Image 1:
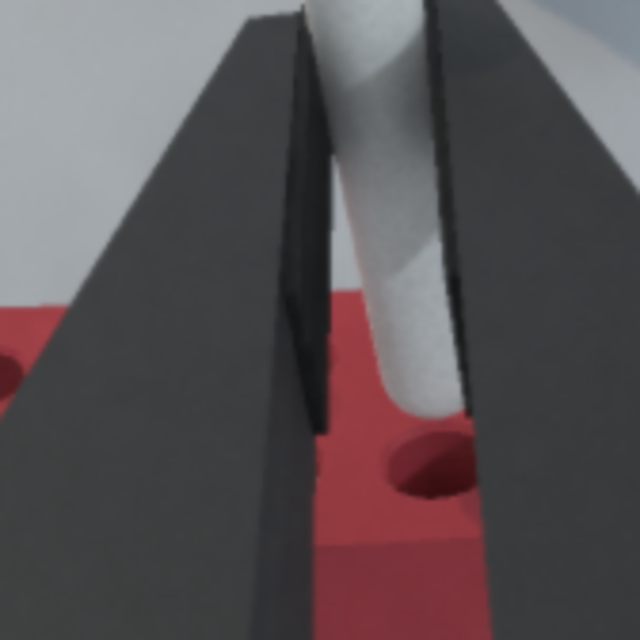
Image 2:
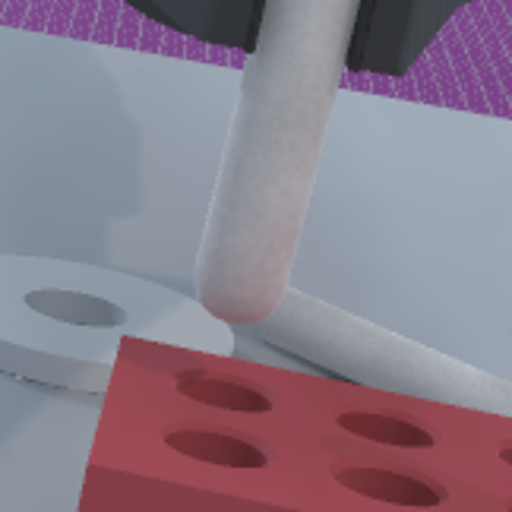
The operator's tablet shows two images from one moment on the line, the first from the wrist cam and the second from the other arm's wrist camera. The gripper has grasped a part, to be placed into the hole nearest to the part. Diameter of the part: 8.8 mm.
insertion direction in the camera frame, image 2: [-0.14, 0.94, 0.32]
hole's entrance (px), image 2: (225, 390)
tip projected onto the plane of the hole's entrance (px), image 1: (449, 464)
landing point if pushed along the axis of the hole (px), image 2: (215, 385)
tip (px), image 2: (229, 320)
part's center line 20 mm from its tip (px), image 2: (279, 121)
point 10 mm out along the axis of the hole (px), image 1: (423, 372)
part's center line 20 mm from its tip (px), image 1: (403, 216)
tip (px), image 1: (439, 406)
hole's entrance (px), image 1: (438, 459)
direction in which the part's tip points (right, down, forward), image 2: [-0.17, 0.93, 0.32]
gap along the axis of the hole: 6.8 mm
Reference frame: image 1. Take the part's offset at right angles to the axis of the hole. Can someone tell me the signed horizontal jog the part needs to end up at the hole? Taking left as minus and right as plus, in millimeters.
-0.9 mm
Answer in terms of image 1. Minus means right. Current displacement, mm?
-0.9 mm
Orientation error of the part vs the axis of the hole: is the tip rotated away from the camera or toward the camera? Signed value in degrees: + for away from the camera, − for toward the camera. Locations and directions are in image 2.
0
